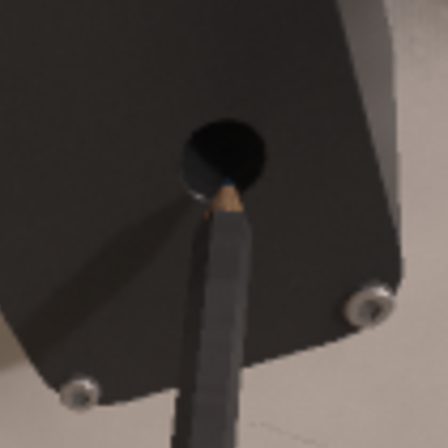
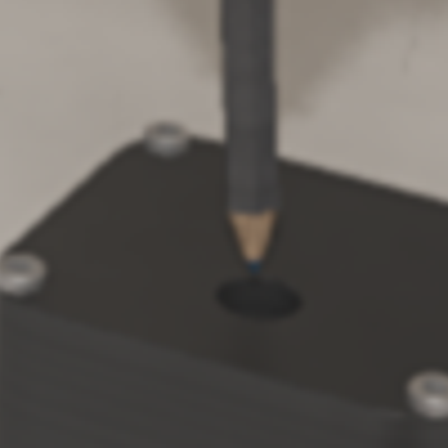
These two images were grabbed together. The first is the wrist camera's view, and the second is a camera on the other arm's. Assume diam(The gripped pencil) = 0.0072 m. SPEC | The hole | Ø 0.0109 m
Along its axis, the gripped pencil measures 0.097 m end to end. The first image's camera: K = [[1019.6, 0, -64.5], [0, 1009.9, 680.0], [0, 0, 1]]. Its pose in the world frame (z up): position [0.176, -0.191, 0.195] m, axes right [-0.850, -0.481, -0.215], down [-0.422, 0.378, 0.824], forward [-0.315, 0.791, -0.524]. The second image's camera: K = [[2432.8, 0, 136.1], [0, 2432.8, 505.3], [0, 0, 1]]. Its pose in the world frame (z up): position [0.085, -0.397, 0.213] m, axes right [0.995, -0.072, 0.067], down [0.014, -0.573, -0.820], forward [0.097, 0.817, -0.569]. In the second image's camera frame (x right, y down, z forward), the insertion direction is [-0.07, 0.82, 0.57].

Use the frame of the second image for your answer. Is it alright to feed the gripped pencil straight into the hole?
Not yet. Swing the gripped pencil's rear end 7 degrees right and 6 degrees toward the camera, pivoting on its leading end. Then guide it straight in.
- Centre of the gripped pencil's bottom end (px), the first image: (227, 180)
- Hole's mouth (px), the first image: (222, 162)
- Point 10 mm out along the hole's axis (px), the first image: (216, 205)
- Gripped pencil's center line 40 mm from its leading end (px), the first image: (205, 425)
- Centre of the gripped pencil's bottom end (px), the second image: (254, 272)
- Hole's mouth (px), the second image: (259, 296)
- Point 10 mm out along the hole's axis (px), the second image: (266, 227)
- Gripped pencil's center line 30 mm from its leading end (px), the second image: (248, 43)
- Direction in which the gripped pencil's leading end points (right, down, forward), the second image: [0.05, 0.88, 0.48]
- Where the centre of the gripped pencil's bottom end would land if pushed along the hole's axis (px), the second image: (251, 298)
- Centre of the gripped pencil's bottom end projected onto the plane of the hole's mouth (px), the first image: (229, 165)
